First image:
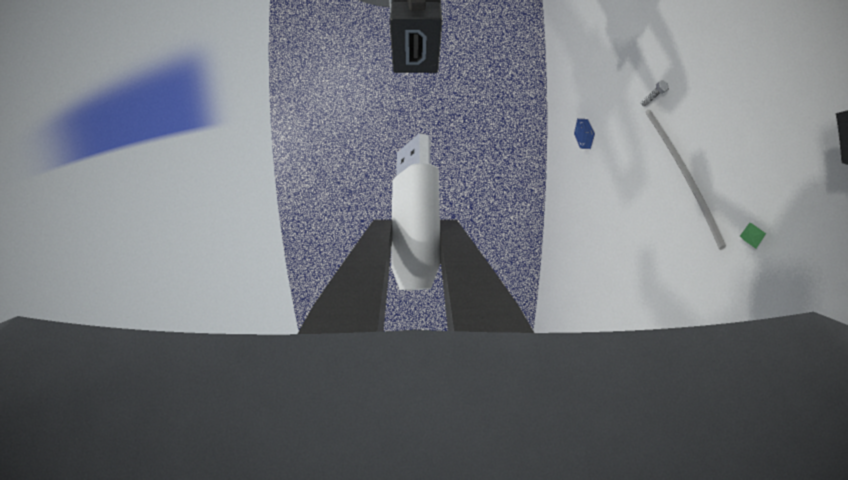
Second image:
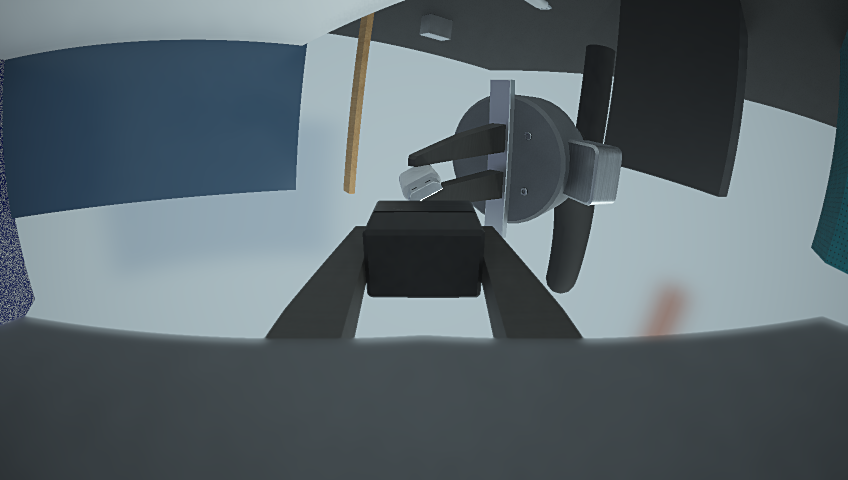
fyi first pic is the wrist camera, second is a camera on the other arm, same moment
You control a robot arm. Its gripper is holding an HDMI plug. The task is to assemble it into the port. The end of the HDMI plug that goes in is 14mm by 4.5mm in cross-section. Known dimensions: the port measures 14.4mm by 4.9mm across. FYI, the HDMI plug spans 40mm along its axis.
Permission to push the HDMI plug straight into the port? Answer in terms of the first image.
Not yet. Swing the HDMI plug's tail end 8° to the near side, pivoting on its tip. Twist it 27° counterclockwise, as seen from its tail end. Then push it straight in.
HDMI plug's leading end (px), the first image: (414, 144)
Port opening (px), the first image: (415, 47)
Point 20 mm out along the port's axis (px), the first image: (415, 88)
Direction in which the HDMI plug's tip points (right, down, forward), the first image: [-0.01, -0.98, 0.18]
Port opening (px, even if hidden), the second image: (424, 229)
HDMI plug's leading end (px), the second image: (424, 192)
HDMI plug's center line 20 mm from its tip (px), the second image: (418, 181)
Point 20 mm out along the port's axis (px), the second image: (424, 208)
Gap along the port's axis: 42 mm
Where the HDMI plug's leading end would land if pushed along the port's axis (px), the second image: (424, 229)
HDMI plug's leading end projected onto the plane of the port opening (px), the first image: (415, 47)
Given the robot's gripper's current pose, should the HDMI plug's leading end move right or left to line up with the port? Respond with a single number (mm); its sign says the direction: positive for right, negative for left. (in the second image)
0
